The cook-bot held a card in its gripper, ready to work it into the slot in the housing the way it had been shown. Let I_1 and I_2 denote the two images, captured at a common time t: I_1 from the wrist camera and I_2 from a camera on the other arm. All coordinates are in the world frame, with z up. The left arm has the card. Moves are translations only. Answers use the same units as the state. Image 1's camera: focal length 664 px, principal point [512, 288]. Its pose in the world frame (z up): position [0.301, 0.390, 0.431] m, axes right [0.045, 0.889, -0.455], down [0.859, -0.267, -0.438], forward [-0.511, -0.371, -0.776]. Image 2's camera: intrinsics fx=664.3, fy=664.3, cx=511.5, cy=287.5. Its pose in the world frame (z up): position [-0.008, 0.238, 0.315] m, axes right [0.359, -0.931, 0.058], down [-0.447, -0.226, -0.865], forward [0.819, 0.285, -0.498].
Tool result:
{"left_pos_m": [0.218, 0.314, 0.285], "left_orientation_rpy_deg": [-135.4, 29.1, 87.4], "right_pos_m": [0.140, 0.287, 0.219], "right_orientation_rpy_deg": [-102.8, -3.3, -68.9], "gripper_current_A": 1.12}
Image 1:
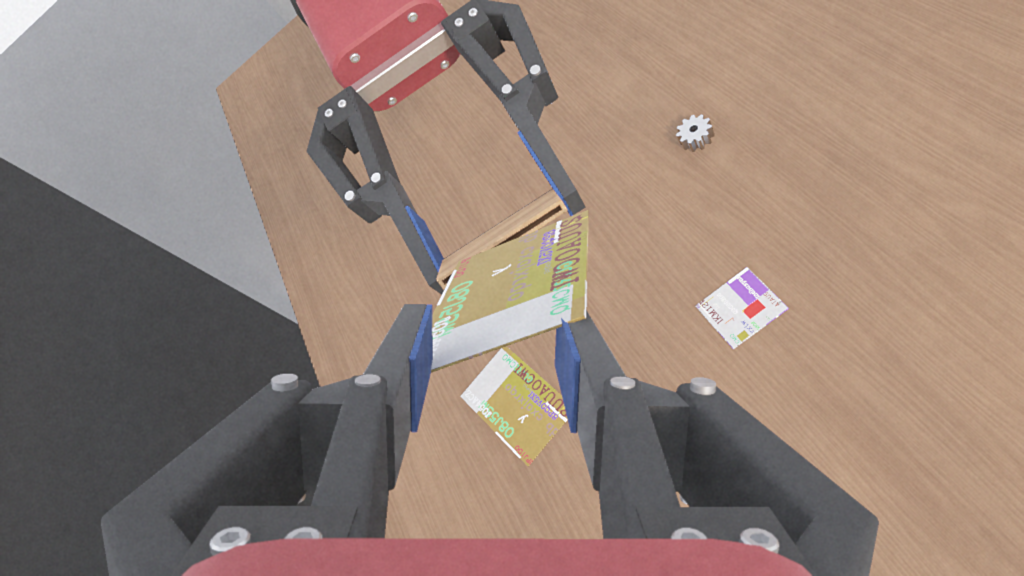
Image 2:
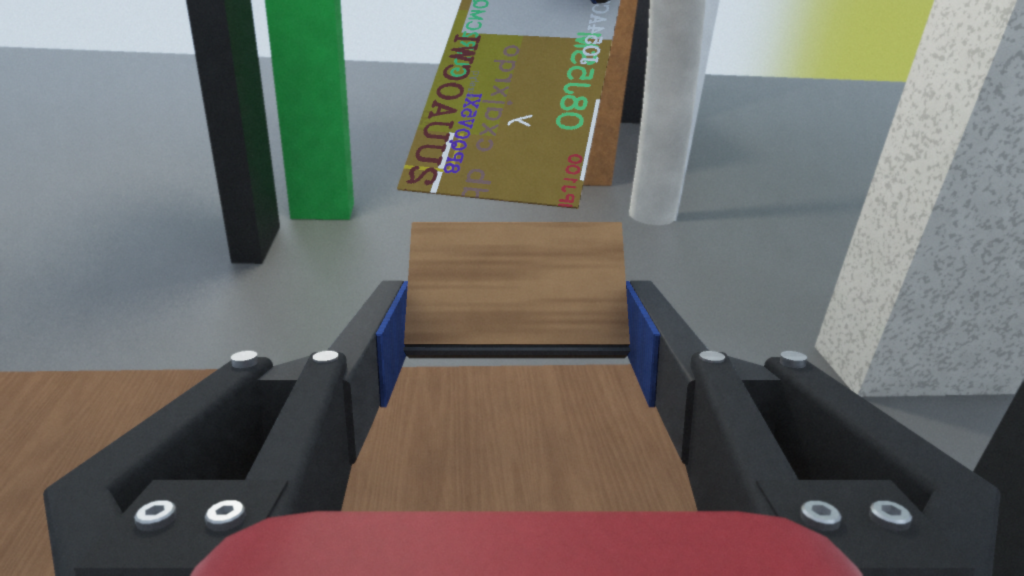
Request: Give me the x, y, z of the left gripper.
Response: [0.218, 0.314, 0.285]
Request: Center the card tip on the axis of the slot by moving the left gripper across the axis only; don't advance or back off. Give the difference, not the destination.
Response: [0.003, -0.008, 0.001]
